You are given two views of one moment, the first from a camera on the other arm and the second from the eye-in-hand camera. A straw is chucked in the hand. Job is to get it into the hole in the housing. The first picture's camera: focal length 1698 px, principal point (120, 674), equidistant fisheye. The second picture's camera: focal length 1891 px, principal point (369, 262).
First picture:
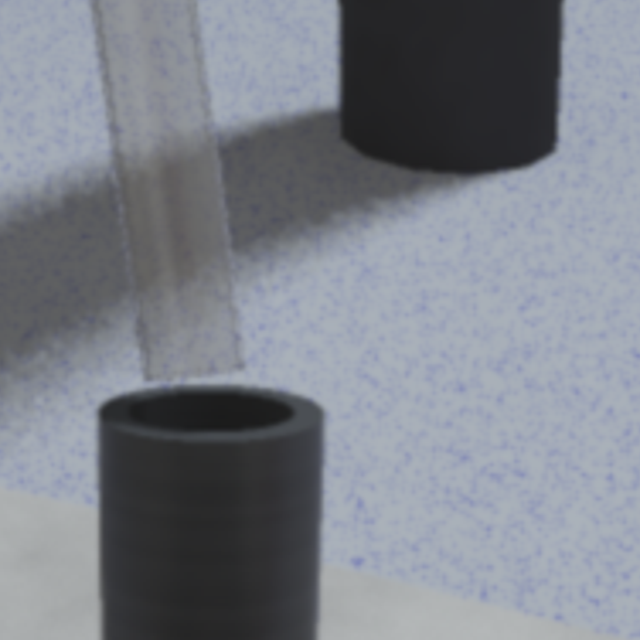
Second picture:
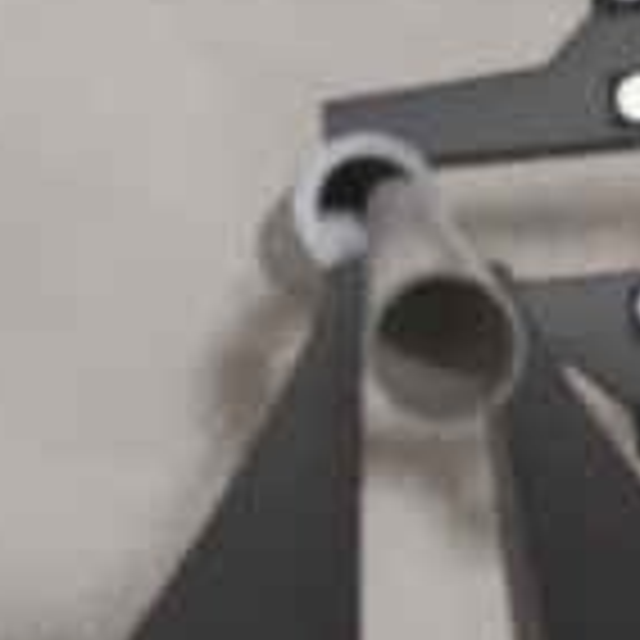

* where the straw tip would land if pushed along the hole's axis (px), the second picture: (394, 215)
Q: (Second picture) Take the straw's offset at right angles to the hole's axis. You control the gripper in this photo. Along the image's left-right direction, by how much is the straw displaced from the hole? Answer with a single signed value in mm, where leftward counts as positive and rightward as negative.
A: -3 mm
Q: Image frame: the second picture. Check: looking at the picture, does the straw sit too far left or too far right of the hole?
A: Too far right
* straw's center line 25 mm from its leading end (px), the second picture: (403, 224)
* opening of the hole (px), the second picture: (368, 206)
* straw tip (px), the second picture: (399, 211)
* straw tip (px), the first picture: (194, 373)
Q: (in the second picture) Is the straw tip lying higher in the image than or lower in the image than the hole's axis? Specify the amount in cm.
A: 0.1 cm lower
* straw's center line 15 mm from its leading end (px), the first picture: (164, 152)
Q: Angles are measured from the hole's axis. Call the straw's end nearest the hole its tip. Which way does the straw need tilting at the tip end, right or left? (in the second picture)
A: Left
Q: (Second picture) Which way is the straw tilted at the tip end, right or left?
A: Right
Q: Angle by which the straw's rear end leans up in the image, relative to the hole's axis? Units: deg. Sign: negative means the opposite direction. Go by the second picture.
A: -8.6
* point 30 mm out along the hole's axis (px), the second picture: (414, 173)
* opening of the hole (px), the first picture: (211, 410)
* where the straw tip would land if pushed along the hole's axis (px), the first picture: (194, 420)
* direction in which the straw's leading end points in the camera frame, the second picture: [0.00, -0.07, 1.00]
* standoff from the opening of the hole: 0.3 cm
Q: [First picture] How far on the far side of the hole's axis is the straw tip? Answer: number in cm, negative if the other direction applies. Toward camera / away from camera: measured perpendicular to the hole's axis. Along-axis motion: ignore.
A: -0.3
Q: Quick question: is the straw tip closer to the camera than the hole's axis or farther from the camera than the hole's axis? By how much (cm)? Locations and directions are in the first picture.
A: 0.3 cm closer
